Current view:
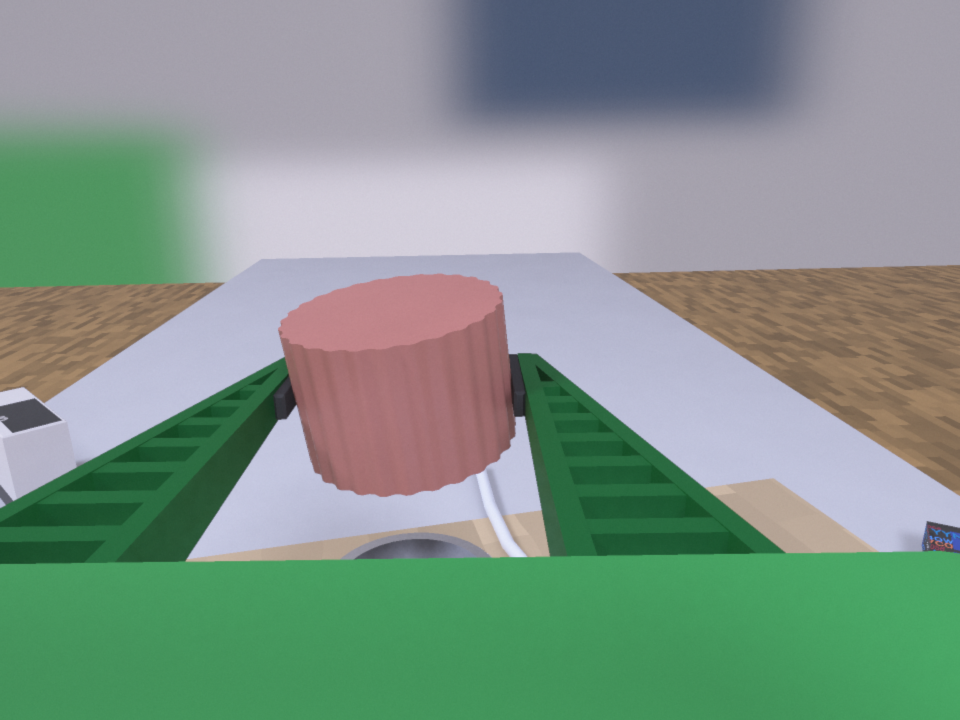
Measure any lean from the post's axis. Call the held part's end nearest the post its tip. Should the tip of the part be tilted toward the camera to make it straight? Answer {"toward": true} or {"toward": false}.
{"toward": true}
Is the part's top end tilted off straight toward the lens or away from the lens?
Toward the lens, 5 degrees.
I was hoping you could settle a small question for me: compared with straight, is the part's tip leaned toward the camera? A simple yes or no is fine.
No
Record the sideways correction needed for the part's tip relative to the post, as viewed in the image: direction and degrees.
Left, 7°
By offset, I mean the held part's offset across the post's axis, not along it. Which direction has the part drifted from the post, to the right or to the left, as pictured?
It has drifted to the right.
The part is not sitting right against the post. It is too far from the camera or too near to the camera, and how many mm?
Too far from the camera, by 12.9 mm.
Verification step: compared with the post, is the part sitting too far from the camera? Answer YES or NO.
YES
